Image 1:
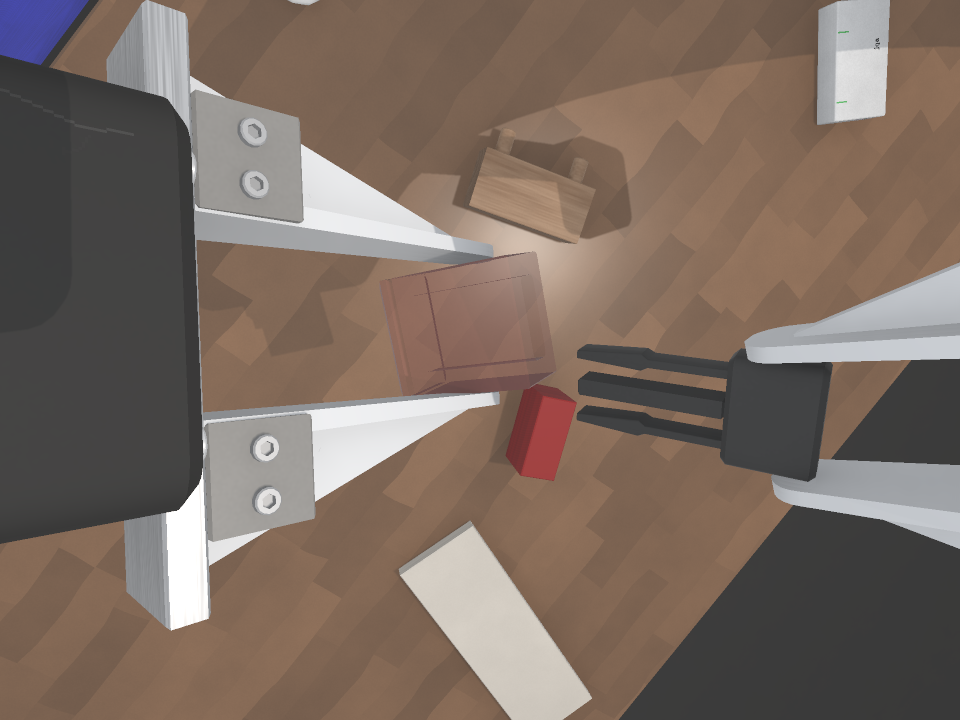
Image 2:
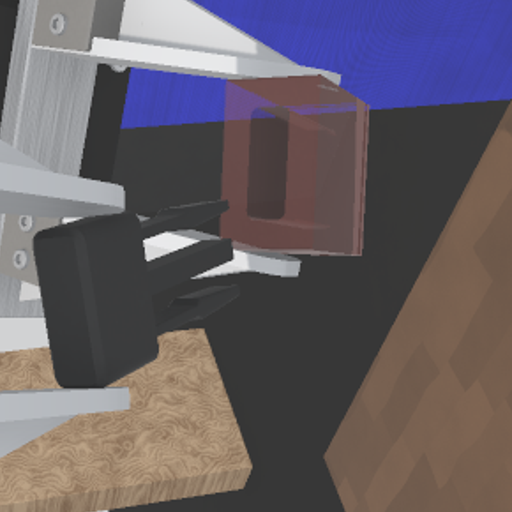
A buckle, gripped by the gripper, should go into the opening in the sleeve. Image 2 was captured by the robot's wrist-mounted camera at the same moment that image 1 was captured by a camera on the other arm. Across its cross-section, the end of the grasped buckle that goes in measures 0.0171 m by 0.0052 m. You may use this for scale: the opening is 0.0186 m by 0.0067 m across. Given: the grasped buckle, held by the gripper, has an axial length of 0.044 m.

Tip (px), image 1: [582, 382]
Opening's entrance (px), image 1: [533, 317]
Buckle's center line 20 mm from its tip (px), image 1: [679, 398]
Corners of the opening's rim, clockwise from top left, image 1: [520, 276], [532, 273], [546, 355], [535, 361]
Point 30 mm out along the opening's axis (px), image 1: [674, 296]
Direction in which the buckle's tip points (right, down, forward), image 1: [-0.84, -0.13, 0.52]
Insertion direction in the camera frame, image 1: [-0.87, 0.10, 0.49]
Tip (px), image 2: [219, 249]
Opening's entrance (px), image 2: [267, 163]
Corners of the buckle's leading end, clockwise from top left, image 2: [198, 202], [228, 199], [240, 295], [211, 296]
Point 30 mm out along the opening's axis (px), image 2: [198, 141]
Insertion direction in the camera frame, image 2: [0.46, -0.05, 0.89]
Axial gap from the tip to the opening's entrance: 10.0 mm
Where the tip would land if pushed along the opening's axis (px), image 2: [241, 251]
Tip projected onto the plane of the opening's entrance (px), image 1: [538, 385]

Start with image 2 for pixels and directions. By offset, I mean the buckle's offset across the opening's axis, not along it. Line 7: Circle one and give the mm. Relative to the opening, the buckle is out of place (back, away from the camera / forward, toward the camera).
Back, away from the camera, 1.2 mm

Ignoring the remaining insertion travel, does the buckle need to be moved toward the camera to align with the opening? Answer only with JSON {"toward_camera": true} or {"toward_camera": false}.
{"toward_camera": true}

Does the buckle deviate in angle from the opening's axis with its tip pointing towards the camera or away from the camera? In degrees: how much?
2° towards

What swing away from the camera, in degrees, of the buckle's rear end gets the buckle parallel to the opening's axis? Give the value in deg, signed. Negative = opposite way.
-2

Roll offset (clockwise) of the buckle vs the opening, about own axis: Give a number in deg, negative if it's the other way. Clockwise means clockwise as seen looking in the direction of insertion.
-5

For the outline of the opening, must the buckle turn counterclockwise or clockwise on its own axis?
Clockwise

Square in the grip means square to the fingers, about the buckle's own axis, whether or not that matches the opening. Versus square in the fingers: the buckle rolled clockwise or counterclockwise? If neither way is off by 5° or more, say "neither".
neither

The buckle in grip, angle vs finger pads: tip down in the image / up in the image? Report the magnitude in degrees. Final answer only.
15° up

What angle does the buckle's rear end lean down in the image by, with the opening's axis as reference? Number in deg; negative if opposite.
13

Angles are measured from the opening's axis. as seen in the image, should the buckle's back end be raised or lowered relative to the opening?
it should be raised.

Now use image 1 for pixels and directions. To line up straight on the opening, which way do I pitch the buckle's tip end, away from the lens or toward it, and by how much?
Toward the lens, 3°

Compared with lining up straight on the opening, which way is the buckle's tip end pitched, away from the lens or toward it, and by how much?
Away from the lens, 3°

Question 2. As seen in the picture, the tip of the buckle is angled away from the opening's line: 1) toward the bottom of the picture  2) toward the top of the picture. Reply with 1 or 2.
2

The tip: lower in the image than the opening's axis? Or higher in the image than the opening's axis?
Lower

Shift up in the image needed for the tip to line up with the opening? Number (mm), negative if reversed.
15.0
